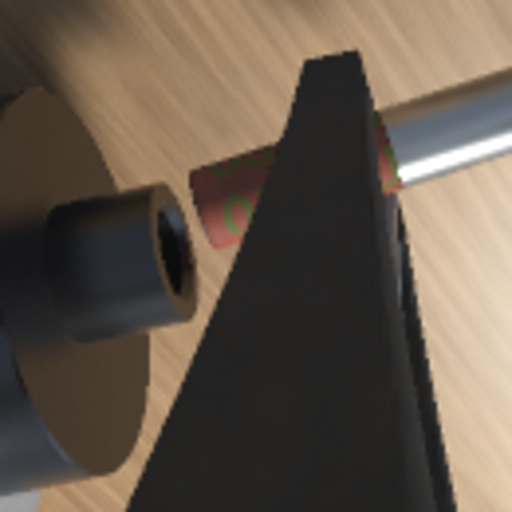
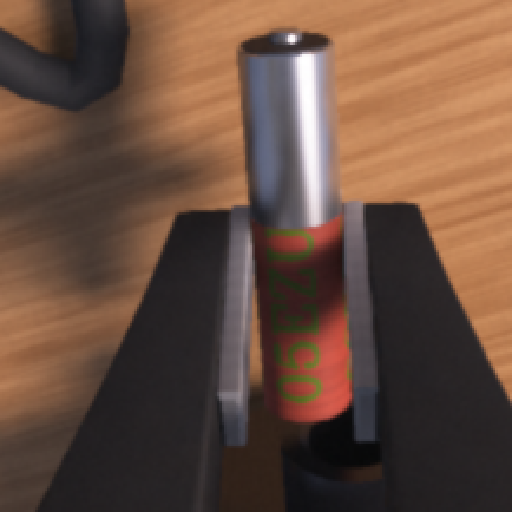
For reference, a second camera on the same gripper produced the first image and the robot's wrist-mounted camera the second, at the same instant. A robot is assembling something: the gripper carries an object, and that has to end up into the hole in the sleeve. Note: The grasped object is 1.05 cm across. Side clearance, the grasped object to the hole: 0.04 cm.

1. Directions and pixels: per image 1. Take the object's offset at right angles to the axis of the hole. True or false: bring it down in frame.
True
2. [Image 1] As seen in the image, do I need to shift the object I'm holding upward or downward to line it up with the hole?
downward
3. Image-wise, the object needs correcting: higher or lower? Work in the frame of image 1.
Lower
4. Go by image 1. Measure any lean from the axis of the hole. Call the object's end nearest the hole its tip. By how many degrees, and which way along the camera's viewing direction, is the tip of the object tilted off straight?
7° toward the camera
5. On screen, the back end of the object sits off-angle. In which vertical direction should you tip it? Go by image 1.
Down
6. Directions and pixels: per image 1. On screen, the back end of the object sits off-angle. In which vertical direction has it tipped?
Up
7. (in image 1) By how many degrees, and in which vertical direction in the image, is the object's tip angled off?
6° down
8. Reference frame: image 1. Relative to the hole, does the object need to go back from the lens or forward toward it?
Back from the lens, 3.4 mm.
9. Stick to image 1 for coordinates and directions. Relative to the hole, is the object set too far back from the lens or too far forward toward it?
Too far forward toward the lens, 3.4 mm.
